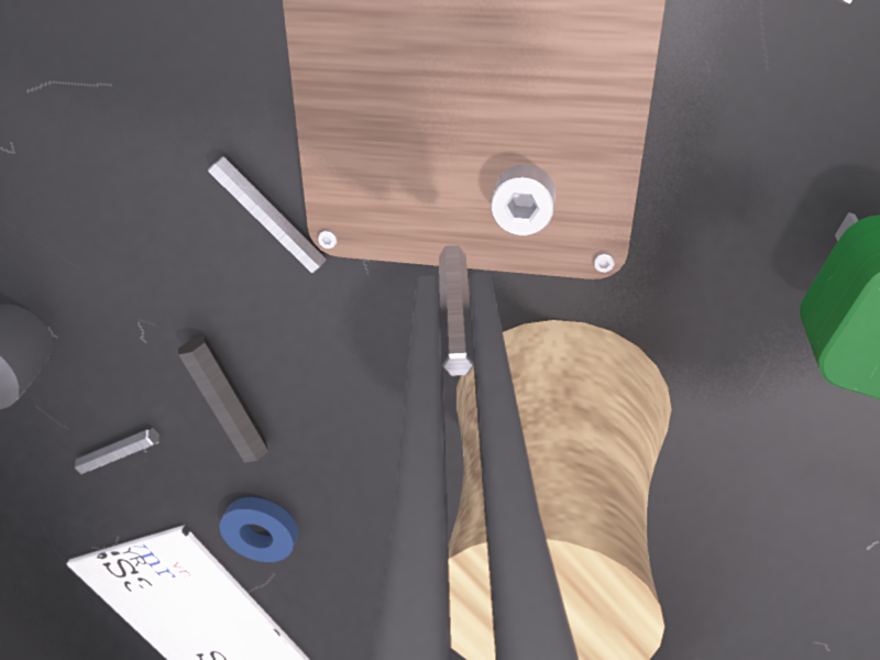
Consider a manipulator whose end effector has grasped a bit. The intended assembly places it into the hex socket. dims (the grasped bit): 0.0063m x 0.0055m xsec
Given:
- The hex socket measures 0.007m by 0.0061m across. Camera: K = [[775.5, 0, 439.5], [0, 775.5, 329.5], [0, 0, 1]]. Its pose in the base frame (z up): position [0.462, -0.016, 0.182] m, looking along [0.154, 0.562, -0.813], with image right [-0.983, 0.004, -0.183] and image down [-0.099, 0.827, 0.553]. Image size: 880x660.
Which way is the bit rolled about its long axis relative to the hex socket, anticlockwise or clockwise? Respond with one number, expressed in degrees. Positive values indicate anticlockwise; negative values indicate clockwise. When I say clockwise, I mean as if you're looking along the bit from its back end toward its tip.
2

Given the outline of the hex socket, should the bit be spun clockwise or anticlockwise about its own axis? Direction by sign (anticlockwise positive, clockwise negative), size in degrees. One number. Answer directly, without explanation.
-2

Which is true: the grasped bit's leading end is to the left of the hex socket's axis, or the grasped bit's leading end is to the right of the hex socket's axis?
Left

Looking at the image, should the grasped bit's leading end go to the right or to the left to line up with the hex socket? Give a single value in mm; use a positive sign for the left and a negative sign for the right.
-12.4

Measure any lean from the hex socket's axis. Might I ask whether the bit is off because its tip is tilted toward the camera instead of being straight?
Yes

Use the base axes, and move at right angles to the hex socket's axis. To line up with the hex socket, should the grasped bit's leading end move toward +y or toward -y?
-y

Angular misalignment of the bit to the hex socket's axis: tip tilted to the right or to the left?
Left

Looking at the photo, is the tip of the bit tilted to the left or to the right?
To the left.

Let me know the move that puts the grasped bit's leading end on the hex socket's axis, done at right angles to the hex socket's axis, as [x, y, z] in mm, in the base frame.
[-14.6, -8.3, 0.0]

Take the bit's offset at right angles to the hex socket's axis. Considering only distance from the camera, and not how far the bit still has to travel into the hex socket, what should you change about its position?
Move it closer to the camera

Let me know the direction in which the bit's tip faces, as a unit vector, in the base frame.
[0.20, -0.09, -0.98]
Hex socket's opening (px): [521, 208]
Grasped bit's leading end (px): [452, 254]
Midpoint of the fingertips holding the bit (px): [454, 302]
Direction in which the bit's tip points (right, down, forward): [-0.02, -0.64, 0.77]
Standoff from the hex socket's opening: 10.2 mm
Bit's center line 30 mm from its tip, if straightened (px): [426, 326]
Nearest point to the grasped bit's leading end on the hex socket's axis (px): [517, 227]
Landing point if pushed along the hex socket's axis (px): [459, 234]
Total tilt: 13°
